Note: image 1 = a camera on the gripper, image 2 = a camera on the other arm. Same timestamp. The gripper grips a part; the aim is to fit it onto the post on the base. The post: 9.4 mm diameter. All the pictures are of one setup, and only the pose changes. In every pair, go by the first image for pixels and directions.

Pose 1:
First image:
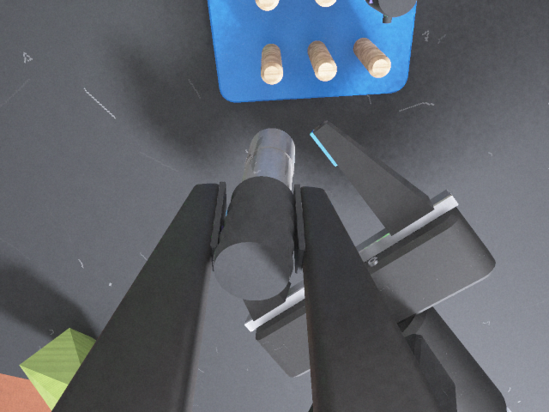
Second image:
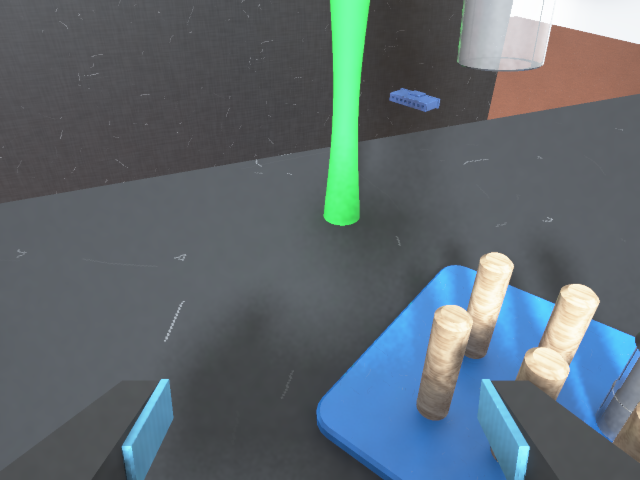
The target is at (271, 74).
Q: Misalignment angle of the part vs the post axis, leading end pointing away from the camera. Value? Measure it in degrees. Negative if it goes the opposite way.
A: 1
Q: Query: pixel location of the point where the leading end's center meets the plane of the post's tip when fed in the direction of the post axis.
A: (271, 87)
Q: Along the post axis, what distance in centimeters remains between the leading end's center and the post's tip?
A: 6.01 cm

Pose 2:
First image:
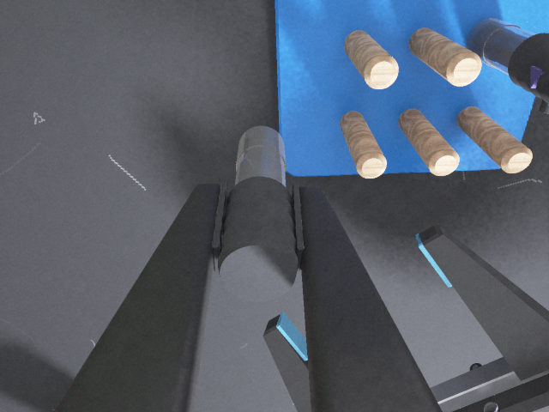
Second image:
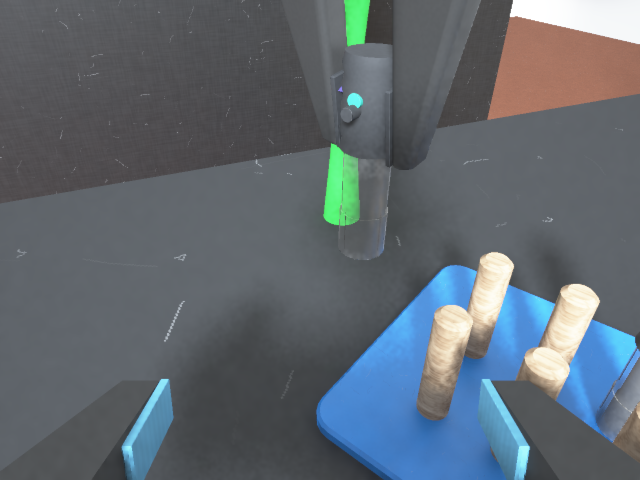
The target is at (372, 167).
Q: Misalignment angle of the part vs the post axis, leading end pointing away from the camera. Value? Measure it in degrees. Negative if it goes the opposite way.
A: 0
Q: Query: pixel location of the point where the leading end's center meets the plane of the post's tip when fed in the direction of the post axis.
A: (261, 146)
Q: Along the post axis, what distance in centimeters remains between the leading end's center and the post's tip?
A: 0.02 cm

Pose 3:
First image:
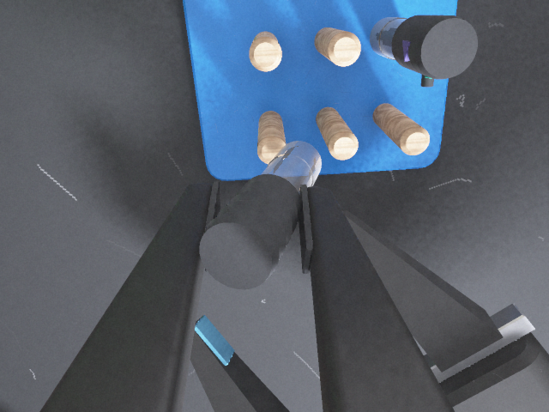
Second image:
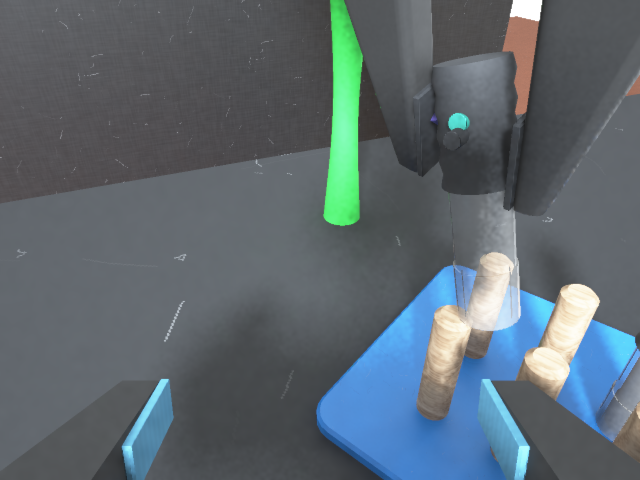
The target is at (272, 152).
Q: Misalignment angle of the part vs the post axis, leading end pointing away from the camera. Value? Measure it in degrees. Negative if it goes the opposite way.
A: 3
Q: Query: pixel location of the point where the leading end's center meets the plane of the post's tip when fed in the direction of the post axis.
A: (298, 155)
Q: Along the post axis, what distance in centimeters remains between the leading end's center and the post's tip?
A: 0.62 cm

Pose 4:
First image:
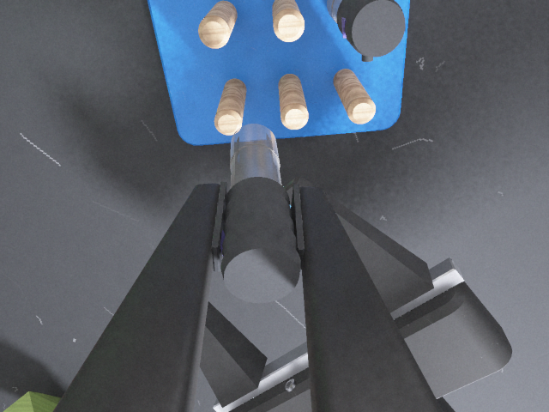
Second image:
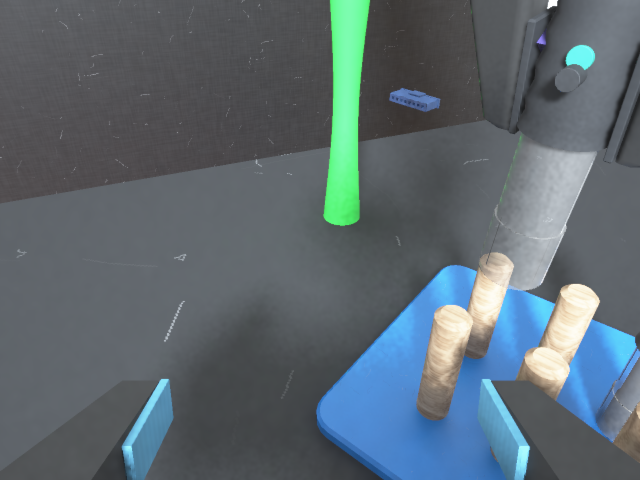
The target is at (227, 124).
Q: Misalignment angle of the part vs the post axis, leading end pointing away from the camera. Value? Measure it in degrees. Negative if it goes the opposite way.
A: -1
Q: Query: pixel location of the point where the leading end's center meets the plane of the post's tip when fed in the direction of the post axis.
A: (255, 121)
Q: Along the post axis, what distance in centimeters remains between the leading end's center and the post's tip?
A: 1.85 cm
